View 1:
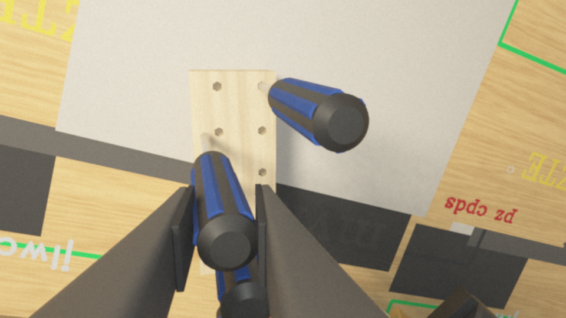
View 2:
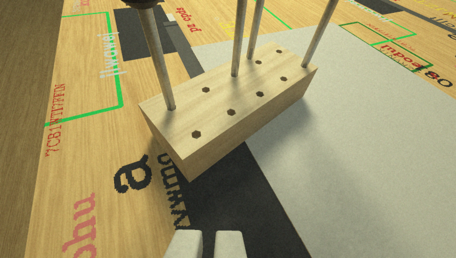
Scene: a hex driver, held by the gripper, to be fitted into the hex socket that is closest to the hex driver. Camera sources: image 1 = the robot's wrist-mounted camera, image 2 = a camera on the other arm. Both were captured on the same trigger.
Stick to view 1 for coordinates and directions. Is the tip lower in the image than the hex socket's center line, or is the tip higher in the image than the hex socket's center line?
lower
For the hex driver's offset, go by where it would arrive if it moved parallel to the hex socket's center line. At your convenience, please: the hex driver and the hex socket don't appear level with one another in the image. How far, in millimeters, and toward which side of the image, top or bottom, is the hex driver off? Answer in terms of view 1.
Toward the bottom, 2 mm
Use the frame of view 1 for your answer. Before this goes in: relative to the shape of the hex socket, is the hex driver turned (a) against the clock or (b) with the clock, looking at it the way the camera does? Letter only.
a
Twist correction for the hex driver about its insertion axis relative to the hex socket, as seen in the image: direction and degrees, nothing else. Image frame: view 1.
clockwise 14°
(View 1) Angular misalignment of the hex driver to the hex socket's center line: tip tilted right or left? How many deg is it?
1 deg left
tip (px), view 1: [204, 136]
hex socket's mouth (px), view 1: [219, 132]
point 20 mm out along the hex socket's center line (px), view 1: [221, 139]
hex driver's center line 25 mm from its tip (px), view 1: [207, 146]
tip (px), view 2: [249, 57]
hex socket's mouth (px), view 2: [258, 62]
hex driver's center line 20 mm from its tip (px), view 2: [254, 33]
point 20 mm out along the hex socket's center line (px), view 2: [263, 37]
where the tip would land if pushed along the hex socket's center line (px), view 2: [249, 58]
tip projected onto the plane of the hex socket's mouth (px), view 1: [204, 136]
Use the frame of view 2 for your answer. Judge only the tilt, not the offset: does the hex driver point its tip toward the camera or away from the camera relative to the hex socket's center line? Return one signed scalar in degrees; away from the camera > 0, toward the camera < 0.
1
